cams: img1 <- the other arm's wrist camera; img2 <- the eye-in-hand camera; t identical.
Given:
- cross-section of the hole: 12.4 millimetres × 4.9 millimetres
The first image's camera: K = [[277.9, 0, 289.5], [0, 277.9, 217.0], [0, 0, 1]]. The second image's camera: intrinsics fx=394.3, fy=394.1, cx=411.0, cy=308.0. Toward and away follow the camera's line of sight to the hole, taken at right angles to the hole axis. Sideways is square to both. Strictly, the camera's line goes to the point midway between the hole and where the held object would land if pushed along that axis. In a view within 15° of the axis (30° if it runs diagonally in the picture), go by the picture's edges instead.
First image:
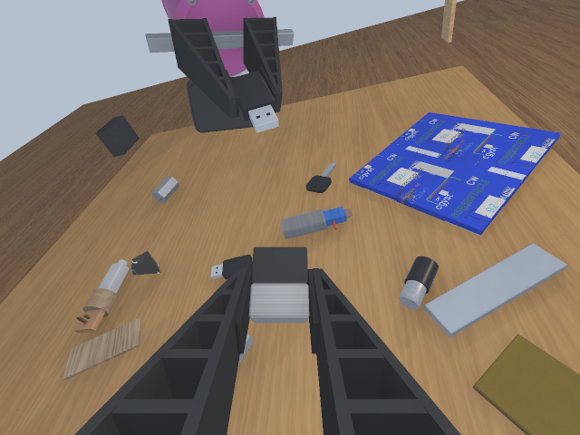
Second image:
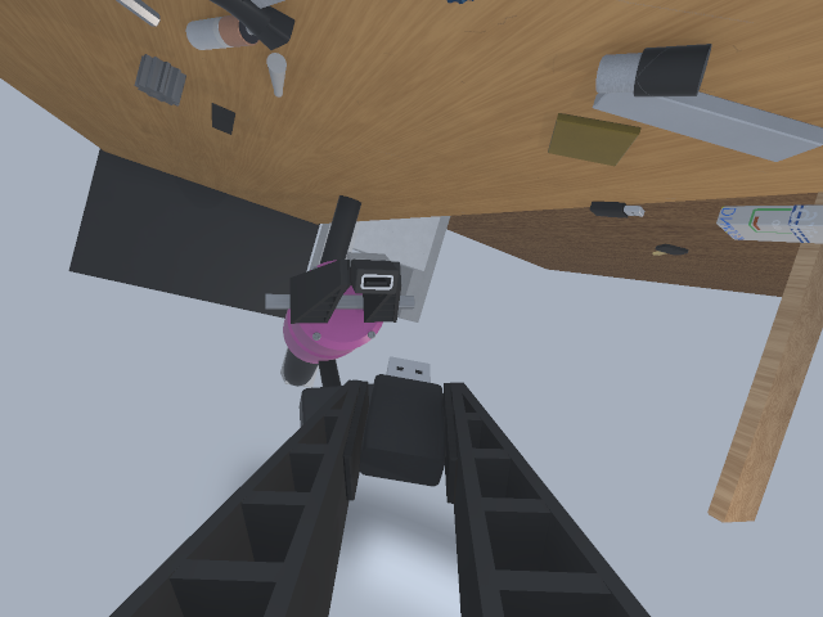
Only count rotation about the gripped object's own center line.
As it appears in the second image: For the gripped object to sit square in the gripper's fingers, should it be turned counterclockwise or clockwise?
counterclockwise

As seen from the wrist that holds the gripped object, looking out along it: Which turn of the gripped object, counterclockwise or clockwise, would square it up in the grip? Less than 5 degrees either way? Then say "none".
counterclockwise

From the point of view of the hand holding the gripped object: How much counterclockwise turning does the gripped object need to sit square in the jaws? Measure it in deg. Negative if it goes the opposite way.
11

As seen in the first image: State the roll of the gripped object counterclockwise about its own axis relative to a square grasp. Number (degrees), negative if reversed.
11

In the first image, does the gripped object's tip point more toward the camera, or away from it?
toward
